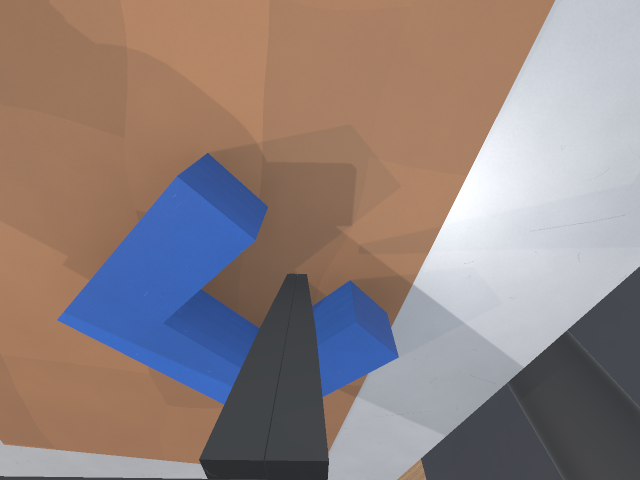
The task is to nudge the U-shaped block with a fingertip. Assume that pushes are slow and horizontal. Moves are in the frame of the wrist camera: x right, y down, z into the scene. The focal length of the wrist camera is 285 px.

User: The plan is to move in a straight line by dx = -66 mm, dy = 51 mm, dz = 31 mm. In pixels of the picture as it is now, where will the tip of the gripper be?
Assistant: (170, 369)

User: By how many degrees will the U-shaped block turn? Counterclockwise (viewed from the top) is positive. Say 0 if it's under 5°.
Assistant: 0

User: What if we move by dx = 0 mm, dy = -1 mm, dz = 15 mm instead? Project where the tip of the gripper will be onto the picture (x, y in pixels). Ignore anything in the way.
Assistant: (300, 269)

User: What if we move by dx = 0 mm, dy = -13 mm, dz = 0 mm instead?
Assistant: (297, 245)

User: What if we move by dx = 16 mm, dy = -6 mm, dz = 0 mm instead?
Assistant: (339, 263)
